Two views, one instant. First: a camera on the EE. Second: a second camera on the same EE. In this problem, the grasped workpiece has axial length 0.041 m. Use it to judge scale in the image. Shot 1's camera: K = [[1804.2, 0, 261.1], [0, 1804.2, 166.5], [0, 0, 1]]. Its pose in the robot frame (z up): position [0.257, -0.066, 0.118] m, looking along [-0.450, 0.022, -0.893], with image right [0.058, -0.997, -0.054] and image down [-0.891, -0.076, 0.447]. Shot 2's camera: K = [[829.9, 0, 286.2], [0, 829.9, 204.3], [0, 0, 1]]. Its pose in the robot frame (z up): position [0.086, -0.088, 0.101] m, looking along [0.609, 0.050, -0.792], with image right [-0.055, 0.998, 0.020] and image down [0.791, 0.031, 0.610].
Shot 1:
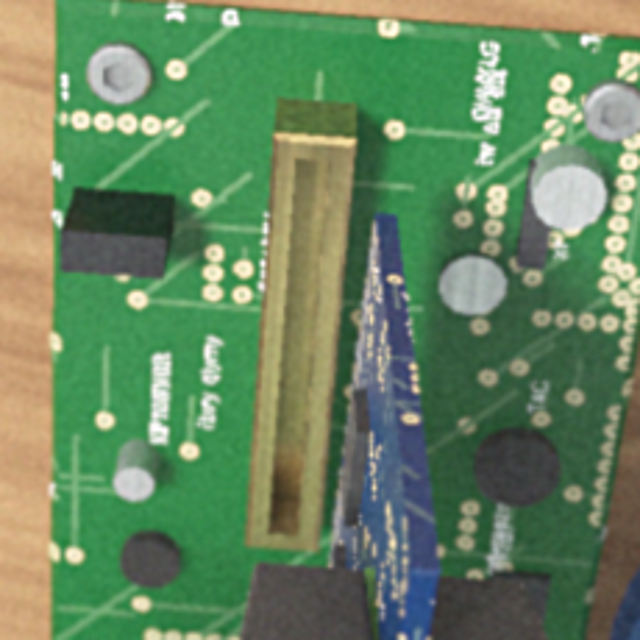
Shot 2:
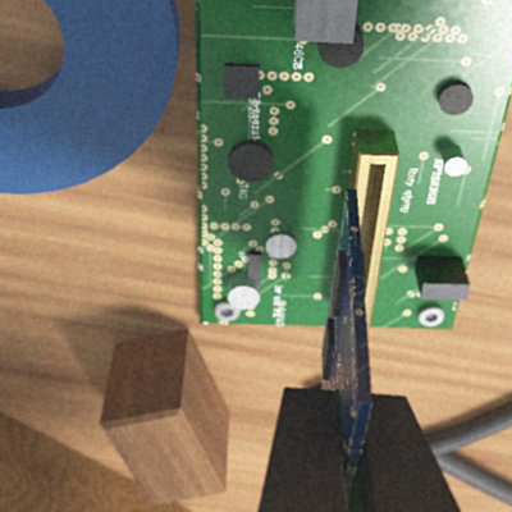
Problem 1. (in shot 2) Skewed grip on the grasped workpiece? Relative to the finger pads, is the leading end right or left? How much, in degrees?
0°
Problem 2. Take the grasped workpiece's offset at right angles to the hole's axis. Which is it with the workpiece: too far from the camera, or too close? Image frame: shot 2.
Too close to the camera, 1 mm.
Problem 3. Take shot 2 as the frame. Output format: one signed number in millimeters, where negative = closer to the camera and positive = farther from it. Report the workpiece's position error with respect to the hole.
-1
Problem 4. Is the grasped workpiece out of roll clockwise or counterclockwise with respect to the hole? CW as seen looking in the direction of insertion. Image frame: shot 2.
clockwise
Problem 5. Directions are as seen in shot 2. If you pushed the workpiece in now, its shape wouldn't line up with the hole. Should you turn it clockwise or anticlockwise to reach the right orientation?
Turn it anticlockwise.
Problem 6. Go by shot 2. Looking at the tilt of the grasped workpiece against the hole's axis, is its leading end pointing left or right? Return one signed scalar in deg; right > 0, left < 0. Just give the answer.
3
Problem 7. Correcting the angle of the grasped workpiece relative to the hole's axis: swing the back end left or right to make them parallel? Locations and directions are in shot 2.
right
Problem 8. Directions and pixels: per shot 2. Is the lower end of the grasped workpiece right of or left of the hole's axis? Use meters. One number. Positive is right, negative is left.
-0.005
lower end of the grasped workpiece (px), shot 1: [359, 408]
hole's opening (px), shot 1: [297, 357]
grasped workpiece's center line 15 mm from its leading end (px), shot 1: [367, 529]
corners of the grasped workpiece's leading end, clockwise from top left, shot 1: [375, 211], [396, 213], [345, 584], [326, 583]
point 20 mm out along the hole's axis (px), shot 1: [286, 509]
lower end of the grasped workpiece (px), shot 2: [338, 273]
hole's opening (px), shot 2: [365, 250]
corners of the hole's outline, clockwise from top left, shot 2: [369, 163], [386, 163], [361, 324], [347, 324]
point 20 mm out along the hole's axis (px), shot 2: [377, 336]
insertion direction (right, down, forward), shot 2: [-0.02, -0.61, 0.79]
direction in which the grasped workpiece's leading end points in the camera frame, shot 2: [0.02, -0.61, 0.79]
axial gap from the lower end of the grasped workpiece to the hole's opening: 0.006 m
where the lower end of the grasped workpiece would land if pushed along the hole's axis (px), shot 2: [335, 248]
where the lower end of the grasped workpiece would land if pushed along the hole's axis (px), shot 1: [359, 364]
